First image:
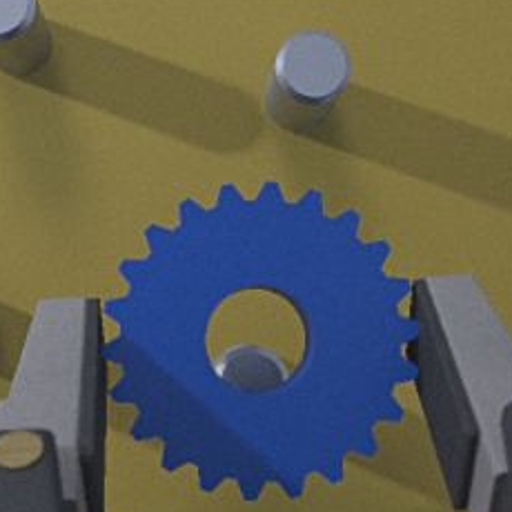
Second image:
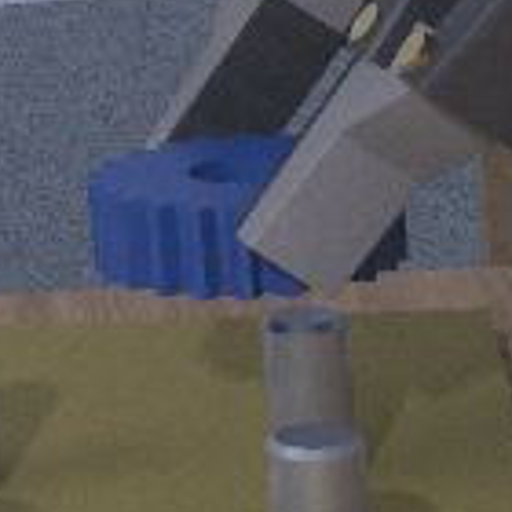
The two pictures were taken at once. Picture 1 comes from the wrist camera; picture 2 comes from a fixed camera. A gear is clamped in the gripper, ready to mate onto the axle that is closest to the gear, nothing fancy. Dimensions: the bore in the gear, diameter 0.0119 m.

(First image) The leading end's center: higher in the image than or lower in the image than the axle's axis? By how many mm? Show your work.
Leading end at [254, 339], axle at [251, 384]
Gap along the axis ≈ 7.5 mm
Pushed straight on, it lands at [250, 339]
Its miss has a component of 45.1 px toward the top of the picture
Scale that way ≈ 8.04 px/mm
Offset = 45.1 / 8.04 = 5.6 mm
Answer: higher, 5.6 mm

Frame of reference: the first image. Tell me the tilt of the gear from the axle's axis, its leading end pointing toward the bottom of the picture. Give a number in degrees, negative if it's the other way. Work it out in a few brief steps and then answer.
Leading end at [254, 339]
10 mm back along its center line: [260, 340]
If it were straight, that would be at [260, 340]
The difference has a component of 0.0 px toward the top of the picture
At about 9.21 px/mm, that's 0.0 / 9.21 = 0.0 mm
Its back end leans asin(0.0 / 10) = 0° that way
Answer: 0
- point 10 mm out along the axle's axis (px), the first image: [257, 388]
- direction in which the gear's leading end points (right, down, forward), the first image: [0.00, 0.04, 1.00]
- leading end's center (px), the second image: [249, 256]
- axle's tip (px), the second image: [304, 314]
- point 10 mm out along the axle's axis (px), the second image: [296, 230]
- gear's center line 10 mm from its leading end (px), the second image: [241, 172]
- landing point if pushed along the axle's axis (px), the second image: [254, 319]
